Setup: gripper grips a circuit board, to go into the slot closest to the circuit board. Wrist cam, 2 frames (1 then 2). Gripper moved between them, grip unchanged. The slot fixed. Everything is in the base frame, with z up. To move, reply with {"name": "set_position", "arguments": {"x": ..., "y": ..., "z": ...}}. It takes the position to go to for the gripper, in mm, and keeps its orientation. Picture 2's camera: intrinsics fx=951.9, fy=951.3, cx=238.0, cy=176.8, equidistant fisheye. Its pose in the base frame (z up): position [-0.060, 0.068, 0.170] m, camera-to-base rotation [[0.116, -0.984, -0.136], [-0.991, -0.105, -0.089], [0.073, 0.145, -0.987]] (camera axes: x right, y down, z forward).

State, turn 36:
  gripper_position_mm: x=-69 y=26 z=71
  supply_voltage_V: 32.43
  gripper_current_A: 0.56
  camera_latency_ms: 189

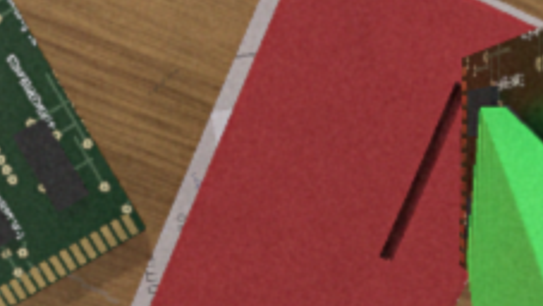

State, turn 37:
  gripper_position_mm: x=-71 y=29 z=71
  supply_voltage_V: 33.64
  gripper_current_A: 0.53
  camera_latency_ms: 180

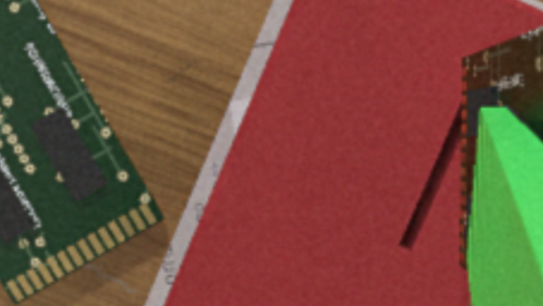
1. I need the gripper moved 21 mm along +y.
{"name": "set_position", "arguments": {"x": -71, "y": 50, "z": 71}}
